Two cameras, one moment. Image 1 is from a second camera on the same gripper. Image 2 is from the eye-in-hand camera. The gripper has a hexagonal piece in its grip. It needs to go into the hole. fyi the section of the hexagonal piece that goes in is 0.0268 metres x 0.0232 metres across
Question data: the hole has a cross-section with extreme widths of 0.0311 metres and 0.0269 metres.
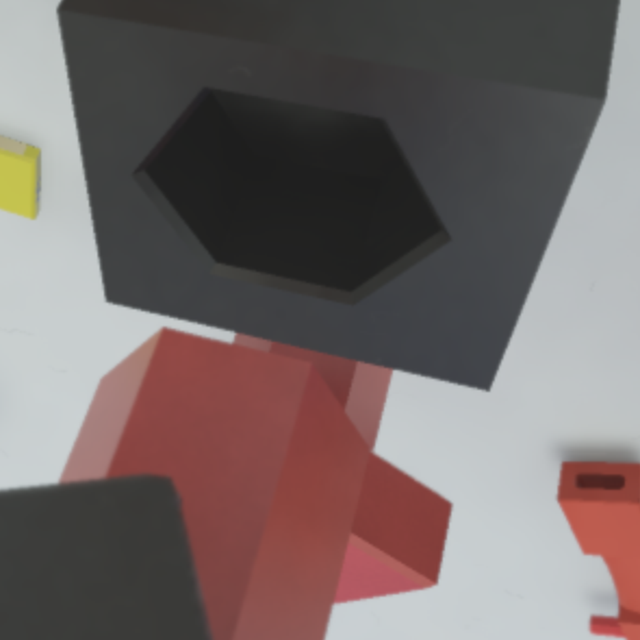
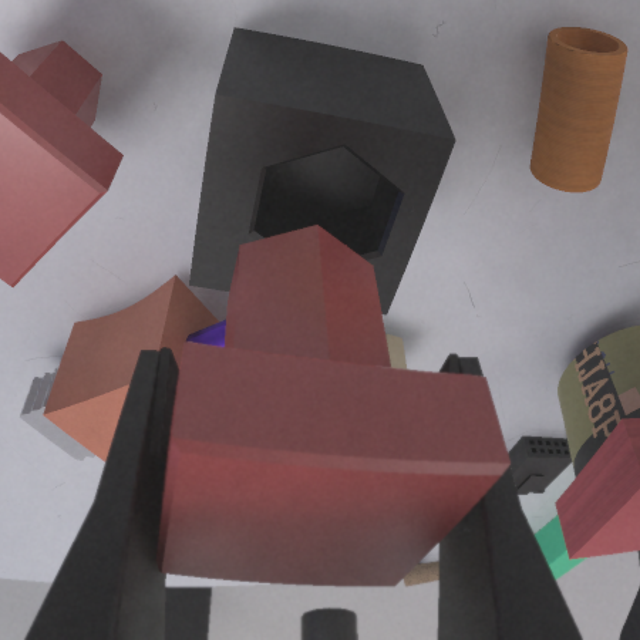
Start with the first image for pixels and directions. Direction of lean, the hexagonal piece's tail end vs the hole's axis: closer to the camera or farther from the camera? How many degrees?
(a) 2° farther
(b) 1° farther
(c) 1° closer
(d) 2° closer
d
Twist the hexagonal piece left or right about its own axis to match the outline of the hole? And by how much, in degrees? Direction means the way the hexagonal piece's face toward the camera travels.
Left, 1°
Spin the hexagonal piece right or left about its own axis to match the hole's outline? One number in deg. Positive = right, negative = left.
-1
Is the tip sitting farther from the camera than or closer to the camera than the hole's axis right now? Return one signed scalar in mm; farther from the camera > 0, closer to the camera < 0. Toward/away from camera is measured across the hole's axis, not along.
5.2
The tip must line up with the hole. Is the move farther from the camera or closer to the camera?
Closer
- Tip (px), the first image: (231, 412)
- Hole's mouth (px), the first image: (285, 206)
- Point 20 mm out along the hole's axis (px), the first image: (232, 367)
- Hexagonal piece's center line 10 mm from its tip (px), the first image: (202, 503)
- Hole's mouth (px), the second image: (325, 214)
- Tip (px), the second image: (298, 284)
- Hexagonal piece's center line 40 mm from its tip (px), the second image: (308, 488)
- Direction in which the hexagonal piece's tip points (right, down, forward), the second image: [-0.03, -0.60, 0.80]
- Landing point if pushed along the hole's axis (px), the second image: (299, 211)
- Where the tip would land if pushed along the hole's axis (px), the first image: (287, 239)
